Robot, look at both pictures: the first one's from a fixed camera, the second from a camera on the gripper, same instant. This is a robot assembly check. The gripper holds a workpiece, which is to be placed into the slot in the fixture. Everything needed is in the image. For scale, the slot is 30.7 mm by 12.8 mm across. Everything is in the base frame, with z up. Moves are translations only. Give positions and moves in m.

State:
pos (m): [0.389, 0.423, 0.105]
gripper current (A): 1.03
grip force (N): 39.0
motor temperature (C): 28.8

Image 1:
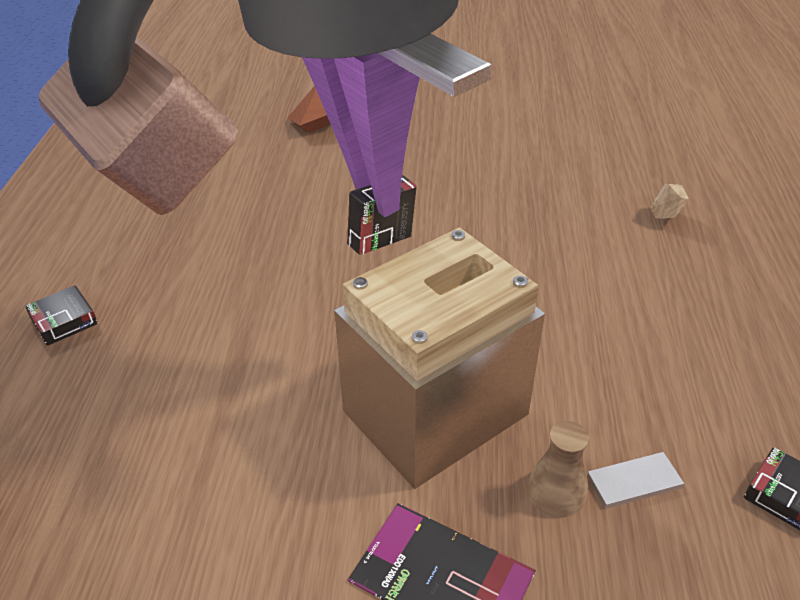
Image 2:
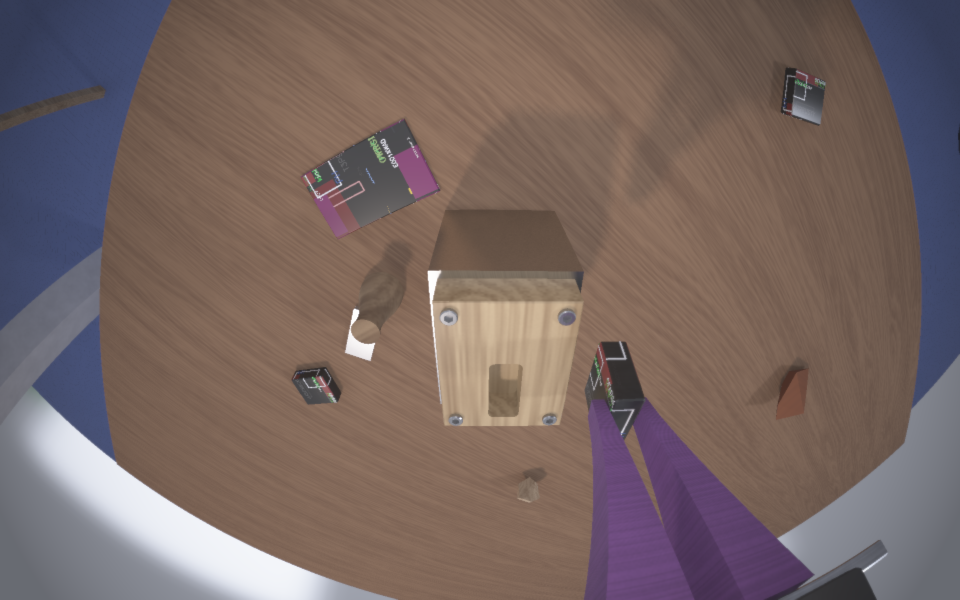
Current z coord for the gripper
0.105 m

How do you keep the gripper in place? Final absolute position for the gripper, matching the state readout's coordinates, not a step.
[0.389, 0.423, 0.105]

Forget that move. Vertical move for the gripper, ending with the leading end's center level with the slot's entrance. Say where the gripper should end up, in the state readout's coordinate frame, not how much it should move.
[0.389, 0.423, 0.103]
